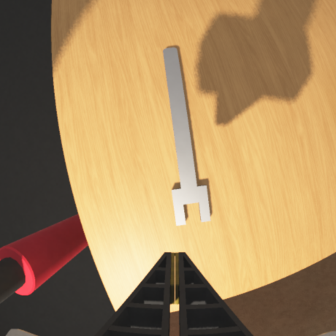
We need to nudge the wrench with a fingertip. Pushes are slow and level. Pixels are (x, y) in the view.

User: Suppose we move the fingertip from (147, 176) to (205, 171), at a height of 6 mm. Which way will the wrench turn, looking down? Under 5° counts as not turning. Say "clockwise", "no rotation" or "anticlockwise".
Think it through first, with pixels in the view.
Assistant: In the view, it goes mostly right.
The center of mass is at (182, 138).
The push's line passes below the center of mass.
Pushing right, below the center of mass, turns it counterclockwise.
Answer: anticlockwise
